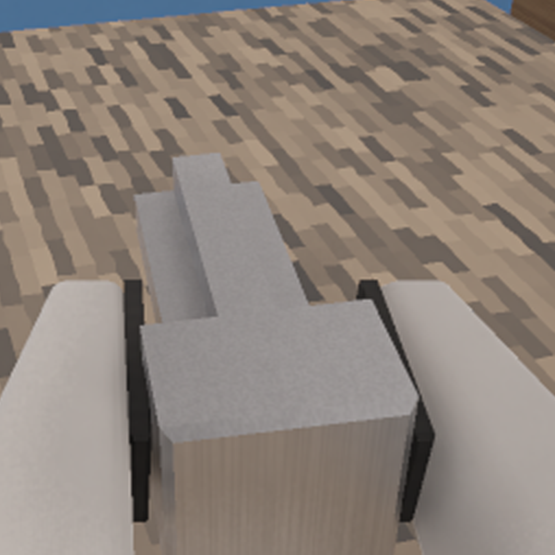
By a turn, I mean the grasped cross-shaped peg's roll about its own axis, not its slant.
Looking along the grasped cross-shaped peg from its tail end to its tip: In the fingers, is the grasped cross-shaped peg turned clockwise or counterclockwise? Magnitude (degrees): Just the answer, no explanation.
counterclockwise, 4°
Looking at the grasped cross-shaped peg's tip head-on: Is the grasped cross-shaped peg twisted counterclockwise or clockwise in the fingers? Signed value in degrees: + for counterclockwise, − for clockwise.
-4
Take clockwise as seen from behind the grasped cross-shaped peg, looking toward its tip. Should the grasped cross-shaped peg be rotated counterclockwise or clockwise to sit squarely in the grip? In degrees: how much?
clockwise, 4°
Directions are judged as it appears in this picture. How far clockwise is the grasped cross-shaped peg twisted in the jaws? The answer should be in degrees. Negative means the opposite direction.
-4
